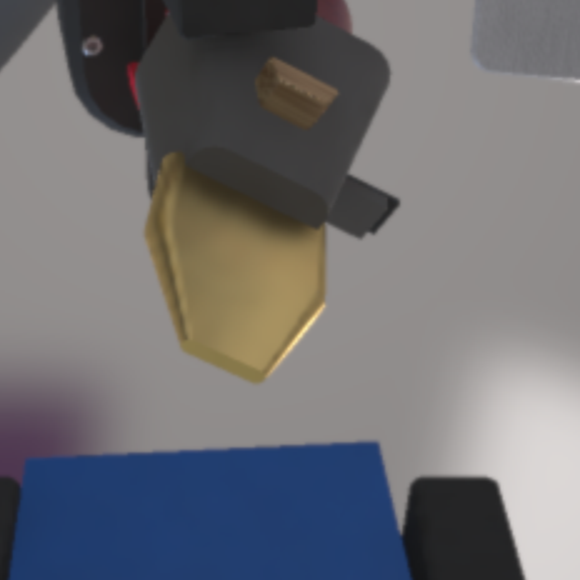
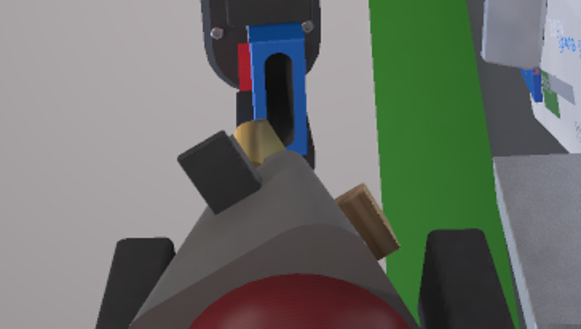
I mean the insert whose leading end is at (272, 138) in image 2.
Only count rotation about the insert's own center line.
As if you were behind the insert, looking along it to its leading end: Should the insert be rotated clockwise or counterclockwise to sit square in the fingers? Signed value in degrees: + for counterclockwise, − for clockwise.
-28
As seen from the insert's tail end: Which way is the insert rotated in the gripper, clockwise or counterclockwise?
Counterclockwise
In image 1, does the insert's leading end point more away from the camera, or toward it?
Toward
